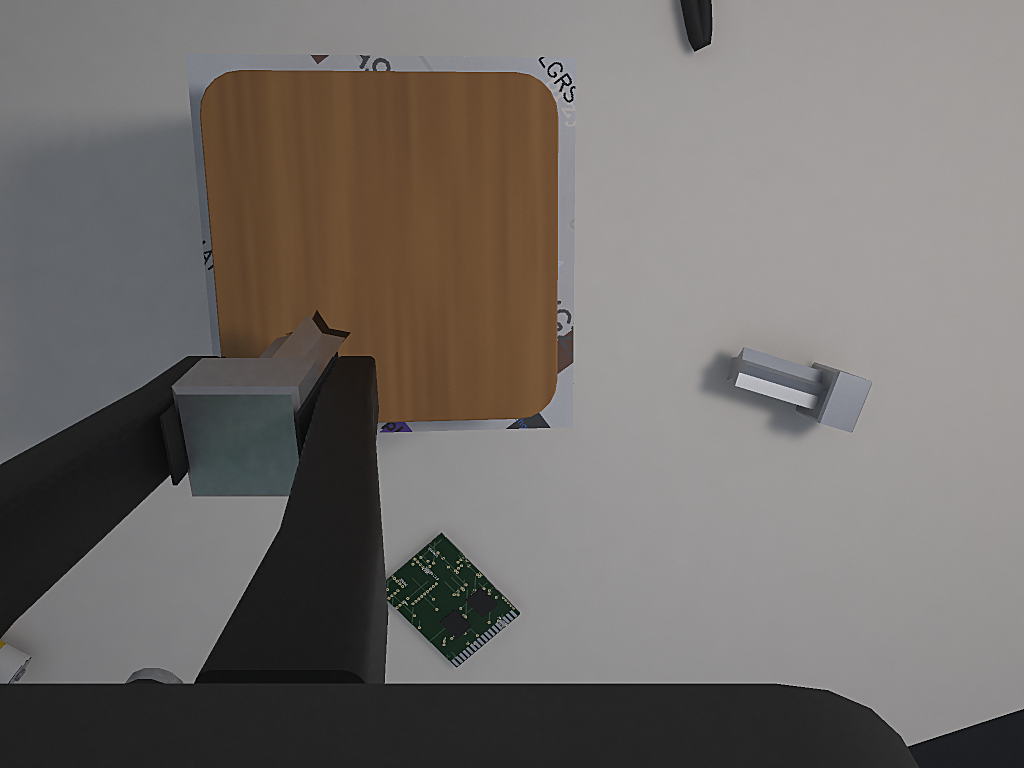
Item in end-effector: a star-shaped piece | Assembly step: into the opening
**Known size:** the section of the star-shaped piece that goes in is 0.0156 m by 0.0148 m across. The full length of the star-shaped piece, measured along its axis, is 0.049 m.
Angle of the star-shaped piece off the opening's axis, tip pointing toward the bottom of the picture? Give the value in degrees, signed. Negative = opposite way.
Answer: -10.9
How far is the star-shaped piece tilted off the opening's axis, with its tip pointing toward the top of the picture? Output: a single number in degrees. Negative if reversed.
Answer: 10.9
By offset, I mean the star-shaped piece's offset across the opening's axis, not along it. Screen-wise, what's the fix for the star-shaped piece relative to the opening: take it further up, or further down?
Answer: Take it further down on the screen.
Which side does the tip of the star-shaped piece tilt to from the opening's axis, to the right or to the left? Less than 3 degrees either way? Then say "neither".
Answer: right
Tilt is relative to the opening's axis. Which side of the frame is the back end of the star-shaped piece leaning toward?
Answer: Left
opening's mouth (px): x=318, y=343
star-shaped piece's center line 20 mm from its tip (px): x=288, y=381
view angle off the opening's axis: 12.6 degrees
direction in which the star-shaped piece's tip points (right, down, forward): [0.00, -0.39, 0.92]
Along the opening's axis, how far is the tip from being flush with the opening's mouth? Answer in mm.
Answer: Hard to tell from nearly end-on: roughly 4 to 25 mm. A side view would settle it.
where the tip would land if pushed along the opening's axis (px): x=323, y=339
